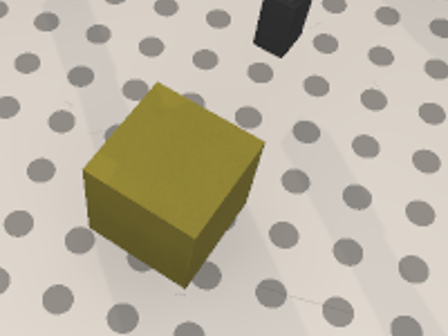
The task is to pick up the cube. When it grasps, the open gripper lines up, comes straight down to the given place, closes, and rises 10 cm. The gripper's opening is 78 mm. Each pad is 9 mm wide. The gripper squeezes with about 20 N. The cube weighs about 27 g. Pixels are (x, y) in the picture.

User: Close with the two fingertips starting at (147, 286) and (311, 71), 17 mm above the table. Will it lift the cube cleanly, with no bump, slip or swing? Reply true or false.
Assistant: true
